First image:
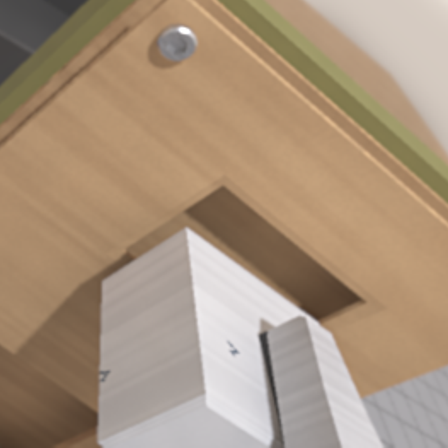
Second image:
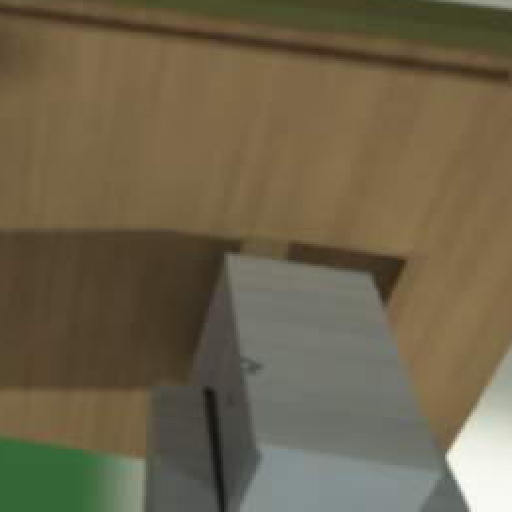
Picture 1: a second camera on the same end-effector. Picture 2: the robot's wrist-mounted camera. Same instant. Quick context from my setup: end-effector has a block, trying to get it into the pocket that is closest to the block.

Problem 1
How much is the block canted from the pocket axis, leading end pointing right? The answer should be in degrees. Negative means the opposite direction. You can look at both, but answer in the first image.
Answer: -2
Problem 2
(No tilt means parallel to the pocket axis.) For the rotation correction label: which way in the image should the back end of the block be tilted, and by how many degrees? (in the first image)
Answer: Left, 2°
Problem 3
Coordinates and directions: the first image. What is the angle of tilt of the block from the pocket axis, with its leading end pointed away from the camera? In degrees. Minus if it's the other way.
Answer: -2
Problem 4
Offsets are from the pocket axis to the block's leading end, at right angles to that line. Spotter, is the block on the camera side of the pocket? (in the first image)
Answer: No
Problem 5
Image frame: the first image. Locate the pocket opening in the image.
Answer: (242, 279)
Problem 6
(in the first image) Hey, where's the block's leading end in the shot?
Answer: (208, 297)
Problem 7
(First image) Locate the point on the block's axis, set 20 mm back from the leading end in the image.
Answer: (224, 415)
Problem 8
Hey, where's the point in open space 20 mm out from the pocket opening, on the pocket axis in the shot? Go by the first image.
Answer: (260, 390)
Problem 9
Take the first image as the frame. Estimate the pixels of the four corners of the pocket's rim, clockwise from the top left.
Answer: (122, 254), (223, 188), (369, 306), (258, 357)
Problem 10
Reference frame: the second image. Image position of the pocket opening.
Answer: (296, 333)
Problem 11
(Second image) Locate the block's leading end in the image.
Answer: (269, 331)
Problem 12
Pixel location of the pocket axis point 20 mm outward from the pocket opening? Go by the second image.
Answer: (329, 459)
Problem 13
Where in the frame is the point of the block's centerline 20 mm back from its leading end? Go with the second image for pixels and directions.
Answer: (295, 466)
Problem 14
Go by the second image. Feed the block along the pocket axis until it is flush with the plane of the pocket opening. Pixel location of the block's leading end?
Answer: (265, 315)
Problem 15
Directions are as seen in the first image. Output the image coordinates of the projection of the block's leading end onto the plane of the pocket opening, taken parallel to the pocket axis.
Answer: (206, 284)
